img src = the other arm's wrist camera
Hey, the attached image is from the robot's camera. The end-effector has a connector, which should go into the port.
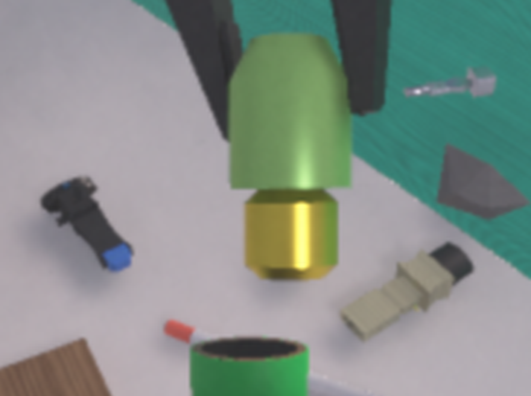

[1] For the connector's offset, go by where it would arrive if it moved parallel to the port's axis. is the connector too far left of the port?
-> no
